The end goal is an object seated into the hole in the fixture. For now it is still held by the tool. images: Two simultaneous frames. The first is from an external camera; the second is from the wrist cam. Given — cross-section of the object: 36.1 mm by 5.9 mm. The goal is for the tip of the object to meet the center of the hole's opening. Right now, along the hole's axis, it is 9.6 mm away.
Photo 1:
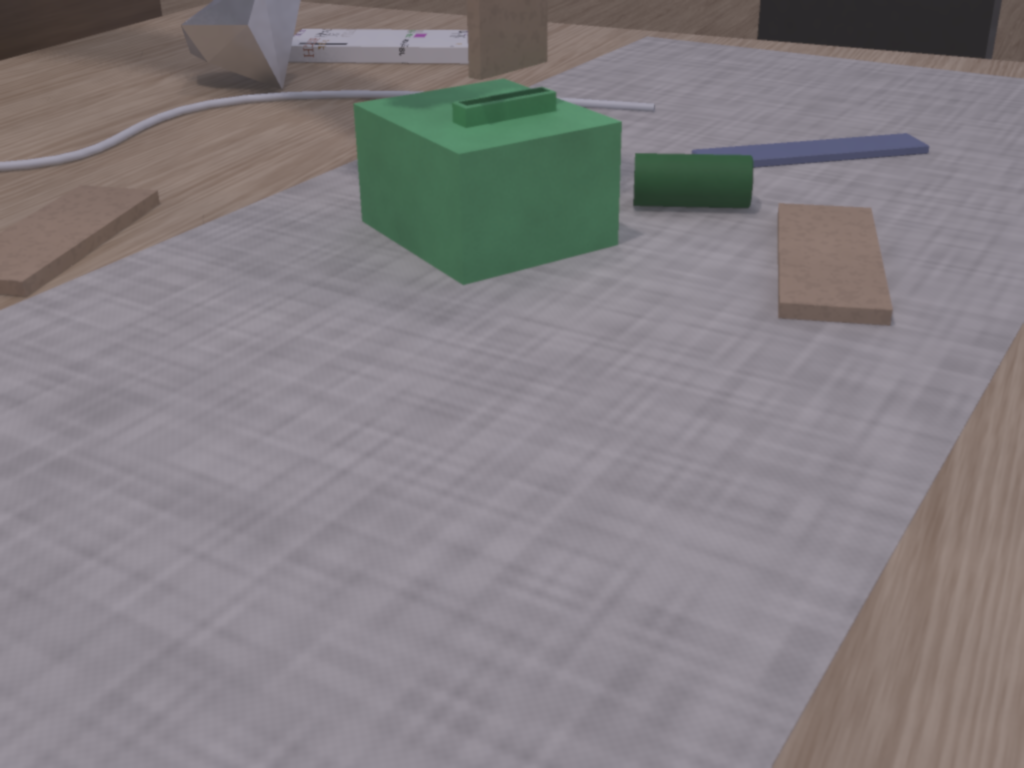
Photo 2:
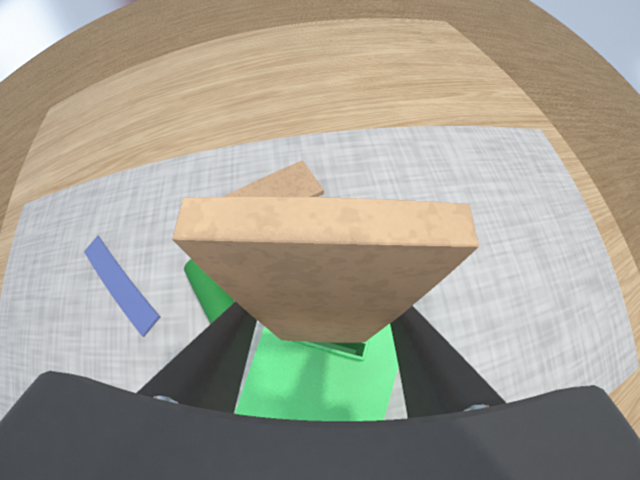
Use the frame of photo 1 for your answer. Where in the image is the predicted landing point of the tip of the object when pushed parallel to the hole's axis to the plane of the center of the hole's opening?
(509,96)
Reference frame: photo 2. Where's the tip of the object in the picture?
(323,335)
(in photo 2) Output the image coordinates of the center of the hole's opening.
(326,340)
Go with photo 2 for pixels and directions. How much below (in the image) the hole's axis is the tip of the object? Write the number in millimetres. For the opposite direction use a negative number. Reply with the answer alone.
-1
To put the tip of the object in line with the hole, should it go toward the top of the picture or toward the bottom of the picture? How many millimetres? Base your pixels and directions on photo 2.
down, 1 mm
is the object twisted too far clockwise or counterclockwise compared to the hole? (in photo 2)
counterclockwise
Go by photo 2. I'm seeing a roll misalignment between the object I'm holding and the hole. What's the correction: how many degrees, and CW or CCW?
15° CW
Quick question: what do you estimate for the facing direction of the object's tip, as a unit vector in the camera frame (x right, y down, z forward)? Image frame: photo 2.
[0.01, 0.44, 0.90]
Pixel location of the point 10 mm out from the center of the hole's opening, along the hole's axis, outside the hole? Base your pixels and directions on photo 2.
(326,337)
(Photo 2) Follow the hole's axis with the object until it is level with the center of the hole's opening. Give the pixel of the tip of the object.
(323,338)
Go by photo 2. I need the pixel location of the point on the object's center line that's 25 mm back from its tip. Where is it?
(323,326)
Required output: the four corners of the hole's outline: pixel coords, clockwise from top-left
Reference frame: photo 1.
(457,102), (541,87), (551,90), (466,105)
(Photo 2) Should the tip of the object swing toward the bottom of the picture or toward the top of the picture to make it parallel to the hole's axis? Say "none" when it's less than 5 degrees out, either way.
none
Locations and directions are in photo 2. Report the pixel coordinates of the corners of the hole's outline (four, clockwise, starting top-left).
(290,322), (366,343), (362,357), (286,335)
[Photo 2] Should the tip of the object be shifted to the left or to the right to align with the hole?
right
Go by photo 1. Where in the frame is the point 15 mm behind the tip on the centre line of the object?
(508,27)
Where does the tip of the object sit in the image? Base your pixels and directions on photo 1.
(508,69)
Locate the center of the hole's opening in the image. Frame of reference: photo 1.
(504,96)
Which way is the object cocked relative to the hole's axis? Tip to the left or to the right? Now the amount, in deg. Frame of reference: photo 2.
0 degrees
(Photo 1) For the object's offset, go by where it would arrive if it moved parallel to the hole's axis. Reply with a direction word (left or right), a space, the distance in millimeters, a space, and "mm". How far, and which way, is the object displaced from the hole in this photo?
right 2 mm
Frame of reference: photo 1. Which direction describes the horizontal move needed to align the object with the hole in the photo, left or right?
Left
